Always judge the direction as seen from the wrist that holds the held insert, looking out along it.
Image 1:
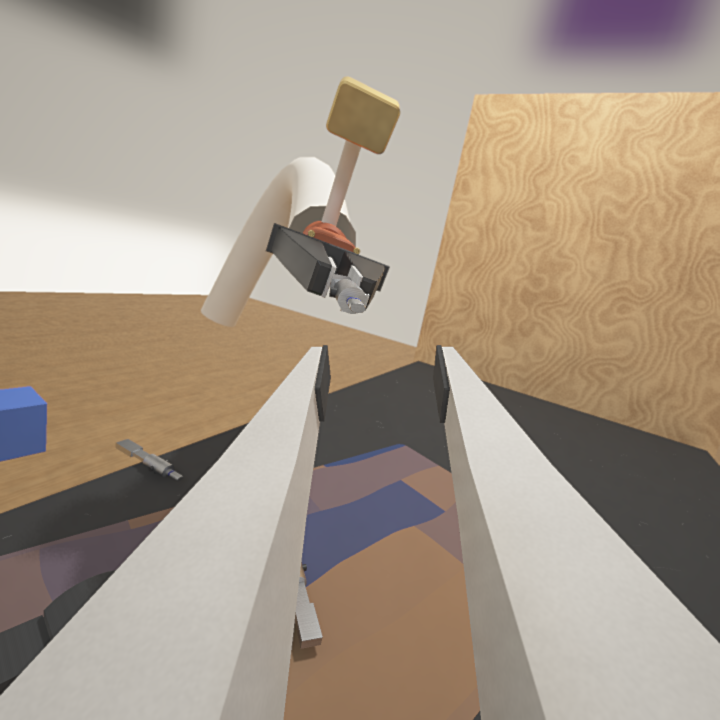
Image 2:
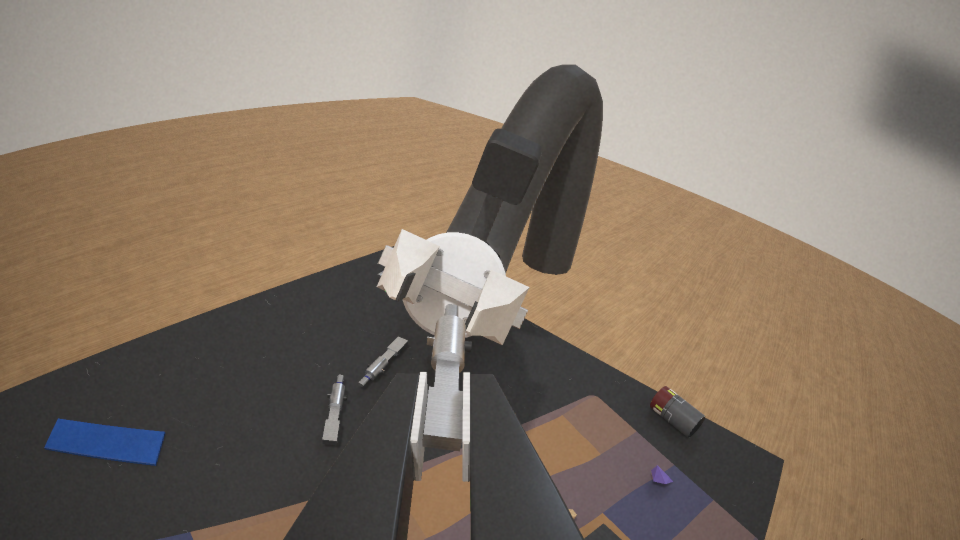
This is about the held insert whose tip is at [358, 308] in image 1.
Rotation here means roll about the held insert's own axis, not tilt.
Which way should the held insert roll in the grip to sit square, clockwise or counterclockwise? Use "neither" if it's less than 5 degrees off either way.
Counterclockwise
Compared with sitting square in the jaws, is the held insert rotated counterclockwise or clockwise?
Clockwise
